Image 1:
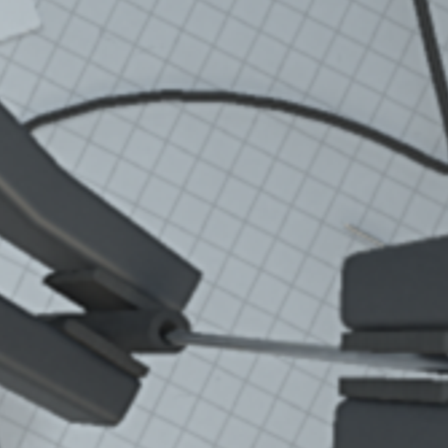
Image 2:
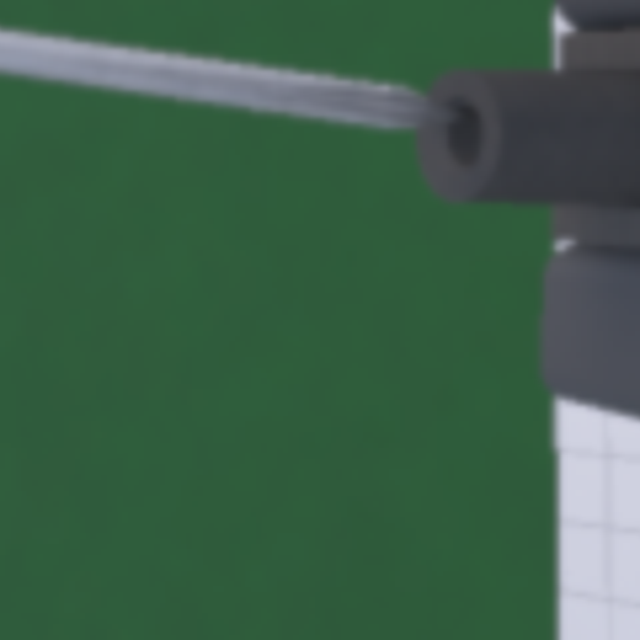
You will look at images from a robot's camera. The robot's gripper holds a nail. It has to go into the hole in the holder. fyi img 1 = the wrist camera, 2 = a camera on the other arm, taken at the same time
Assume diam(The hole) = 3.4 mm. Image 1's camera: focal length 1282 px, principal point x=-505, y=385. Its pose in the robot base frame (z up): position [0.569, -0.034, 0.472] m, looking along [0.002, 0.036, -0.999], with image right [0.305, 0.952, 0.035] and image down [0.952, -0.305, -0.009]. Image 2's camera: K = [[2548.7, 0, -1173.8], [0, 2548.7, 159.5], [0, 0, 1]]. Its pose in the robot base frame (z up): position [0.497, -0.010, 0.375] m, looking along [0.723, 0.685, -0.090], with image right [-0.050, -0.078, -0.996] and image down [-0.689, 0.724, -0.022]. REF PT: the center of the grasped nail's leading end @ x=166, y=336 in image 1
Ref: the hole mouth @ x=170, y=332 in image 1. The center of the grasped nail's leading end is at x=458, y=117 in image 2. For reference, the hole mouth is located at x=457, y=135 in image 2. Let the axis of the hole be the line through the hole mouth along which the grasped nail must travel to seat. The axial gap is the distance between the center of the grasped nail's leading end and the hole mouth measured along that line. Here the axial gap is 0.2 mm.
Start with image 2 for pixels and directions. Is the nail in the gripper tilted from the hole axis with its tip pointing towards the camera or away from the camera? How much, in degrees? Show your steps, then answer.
Tip at x=458, y=117
20 mm back along its center line: x=112, y=67
If it were straight, that would be at x=90, y=109
The difference has a component of 16.9 px towards the camera
At about 8.97 px/mm, that's 16.9 / 8.97 = 1.9 mm
Its back end leans asin(1.9 / 20) = 5° that way, so its tip points away from the camera
=> away, 5 deg
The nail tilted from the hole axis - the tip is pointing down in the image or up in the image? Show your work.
Tip at x=458, y=117
20 mm back along its center line: x=112, y=67
If it were straight, that would be at x=90, y=109
The difference has a component of 42.4 px up in the image
At about 18.43 px/mm, that's 42.4 / 18.43 = 2.3 mm
Its back end leans asin(2.3 / 20) = 7° that way, so its tip points down in the image
=> down
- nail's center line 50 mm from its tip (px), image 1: x=379, y=358
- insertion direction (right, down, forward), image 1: [-0.13, -0.04, 0.99]
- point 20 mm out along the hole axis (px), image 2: x=89, y=128
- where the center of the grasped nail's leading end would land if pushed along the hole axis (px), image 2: x=462, y=117
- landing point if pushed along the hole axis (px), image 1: x=165, y=336
